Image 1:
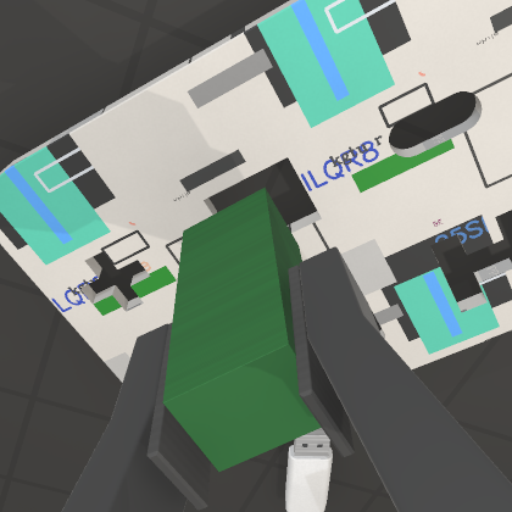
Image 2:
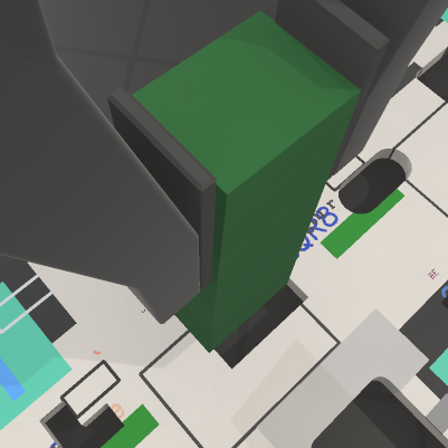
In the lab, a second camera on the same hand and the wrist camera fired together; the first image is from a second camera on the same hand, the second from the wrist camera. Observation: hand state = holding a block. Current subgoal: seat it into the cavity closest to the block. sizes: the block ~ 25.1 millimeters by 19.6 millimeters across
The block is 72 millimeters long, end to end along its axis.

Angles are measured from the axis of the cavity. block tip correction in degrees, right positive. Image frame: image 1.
2
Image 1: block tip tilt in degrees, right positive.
-2
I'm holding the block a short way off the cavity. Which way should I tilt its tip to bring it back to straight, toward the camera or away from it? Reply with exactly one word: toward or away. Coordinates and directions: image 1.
toward
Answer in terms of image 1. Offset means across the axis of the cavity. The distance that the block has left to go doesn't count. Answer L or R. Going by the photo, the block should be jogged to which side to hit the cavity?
R
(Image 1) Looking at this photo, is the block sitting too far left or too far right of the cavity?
It's sitting too far left.
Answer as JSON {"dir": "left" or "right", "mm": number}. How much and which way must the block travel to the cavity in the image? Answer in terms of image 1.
{"dir": "right", "mm": 6}
